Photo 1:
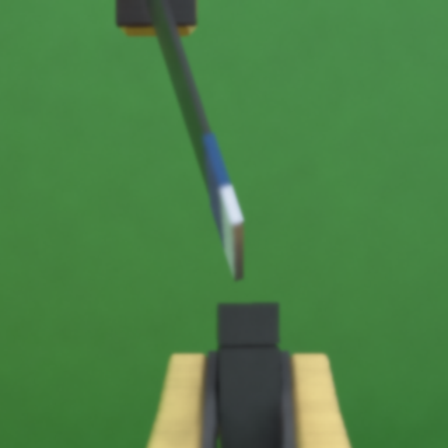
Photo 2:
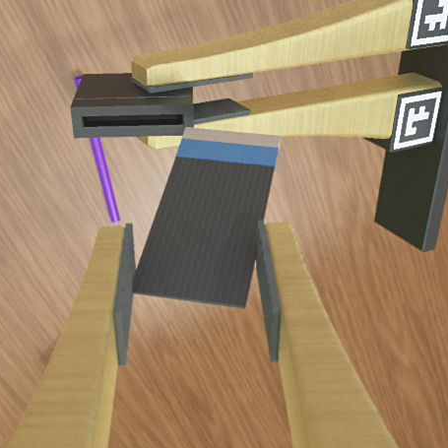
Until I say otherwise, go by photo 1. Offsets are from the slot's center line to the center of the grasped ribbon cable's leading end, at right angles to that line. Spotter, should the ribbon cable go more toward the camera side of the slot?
No
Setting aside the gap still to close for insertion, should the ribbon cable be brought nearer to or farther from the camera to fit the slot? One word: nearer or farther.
farther
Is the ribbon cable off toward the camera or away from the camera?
toward the camera
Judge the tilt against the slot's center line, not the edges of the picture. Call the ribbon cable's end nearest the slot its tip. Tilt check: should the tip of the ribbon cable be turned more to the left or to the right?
left
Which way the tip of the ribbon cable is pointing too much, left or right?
It points too much to the right.
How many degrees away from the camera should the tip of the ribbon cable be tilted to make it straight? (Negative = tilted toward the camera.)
13°
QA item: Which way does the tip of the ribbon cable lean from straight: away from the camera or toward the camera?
The tip leans 13° toward the camera.
